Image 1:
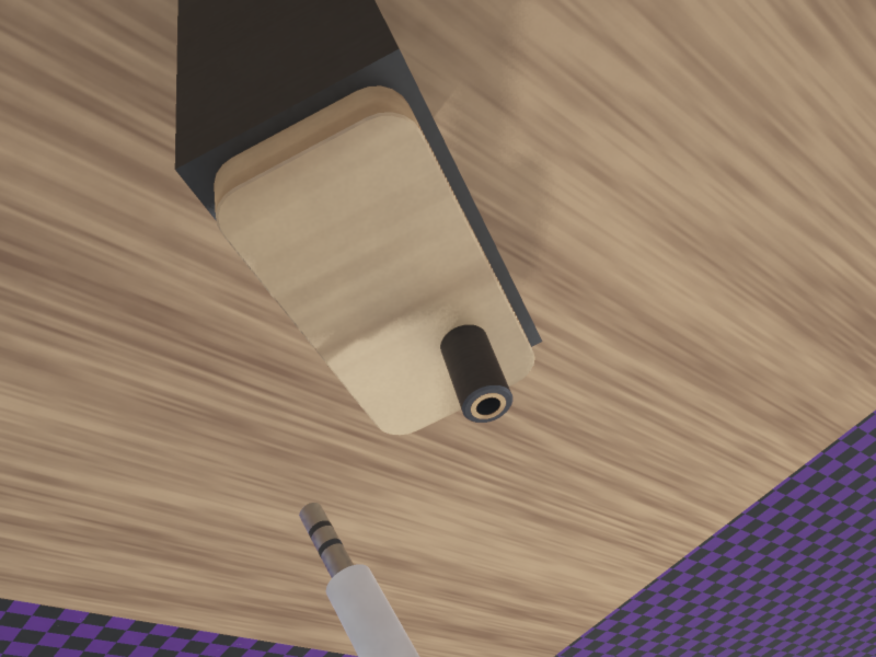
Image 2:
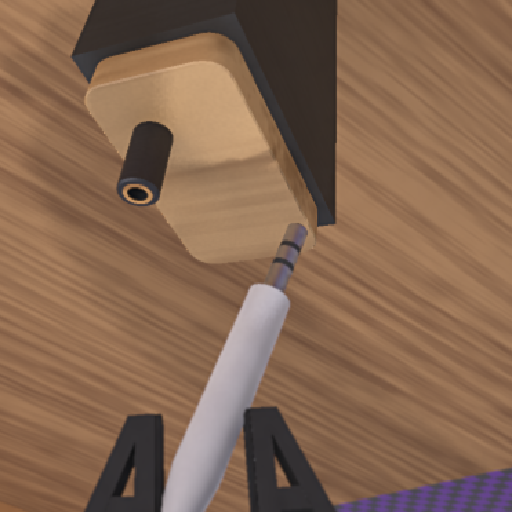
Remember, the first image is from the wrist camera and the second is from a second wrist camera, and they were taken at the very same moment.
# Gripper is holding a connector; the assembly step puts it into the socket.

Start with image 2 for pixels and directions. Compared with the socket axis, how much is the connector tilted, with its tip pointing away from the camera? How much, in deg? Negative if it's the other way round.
-3
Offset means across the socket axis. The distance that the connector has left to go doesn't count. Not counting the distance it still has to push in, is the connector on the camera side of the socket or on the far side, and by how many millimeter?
On the camera side, 8.9 mm.
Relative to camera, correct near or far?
Far
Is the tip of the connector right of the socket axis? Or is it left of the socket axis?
Right
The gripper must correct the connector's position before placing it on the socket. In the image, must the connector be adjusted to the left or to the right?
To the left
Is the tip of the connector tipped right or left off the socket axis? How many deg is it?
Right, 16°
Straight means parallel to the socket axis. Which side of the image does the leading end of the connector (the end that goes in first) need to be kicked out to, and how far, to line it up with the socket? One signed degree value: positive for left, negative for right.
16°
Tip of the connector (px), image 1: [309, 508]
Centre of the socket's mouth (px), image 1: [488, 406]
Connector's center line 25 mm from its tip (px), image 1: [384, 648]
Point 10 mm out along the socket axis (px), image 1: [507, 454]
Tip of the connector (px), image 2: [298, 227]
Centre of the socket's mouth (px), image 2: [137, 193]
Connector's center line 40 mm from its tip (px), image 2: [200, 463]
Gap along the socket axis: 8.2 mm
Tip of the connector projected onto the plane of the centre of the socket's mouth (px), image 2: [300, 189]
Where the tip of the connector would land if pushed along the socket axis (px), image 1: [303, 466]
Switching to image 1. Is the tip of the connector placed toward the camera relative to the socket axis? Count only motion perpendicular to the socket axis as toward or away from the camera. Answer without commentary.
No
